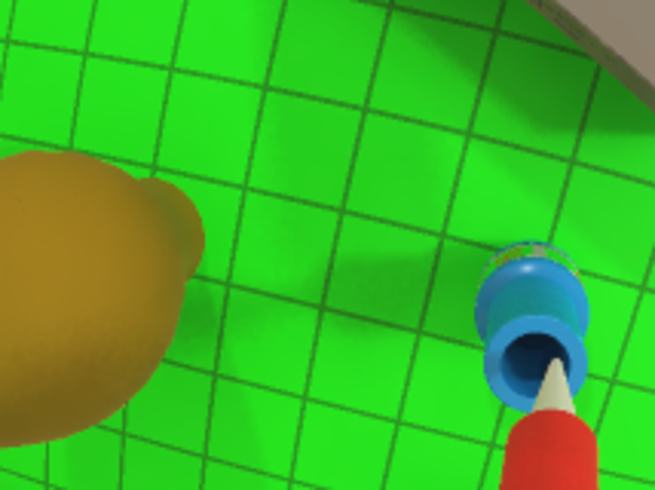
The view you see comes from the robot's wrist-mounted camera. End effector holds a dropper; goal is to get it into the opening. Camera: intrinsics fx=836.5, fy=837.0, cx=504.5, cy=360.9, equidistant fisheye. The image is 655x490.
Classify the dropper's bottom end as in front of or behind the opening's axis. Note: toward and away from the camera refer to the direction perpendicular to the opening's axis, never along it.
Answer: In front
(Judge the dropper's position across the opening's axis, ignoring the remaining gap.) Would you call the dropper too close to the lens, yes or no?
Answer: Yes
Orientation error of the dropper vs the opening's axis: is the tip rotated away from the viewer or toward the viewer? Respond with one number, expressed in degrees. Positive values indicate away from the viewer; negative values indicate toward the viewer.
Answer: -5
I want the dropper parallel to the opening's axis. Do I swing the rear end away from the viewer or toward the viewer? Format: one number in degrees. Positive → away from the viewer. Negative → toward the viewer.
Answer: -5
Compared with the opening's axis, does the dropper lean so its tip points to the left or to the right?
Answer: Right
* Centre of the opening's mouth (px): x=535, y=365
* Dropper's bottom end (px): x=556, y=363
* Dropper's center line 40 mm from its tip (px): x=550, y=476
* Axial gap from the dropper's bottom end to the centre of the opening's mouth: 3.6 mm
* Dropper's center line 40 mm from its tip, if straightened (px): x=568, y=453
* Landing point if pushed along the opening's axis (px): x=555, y=357
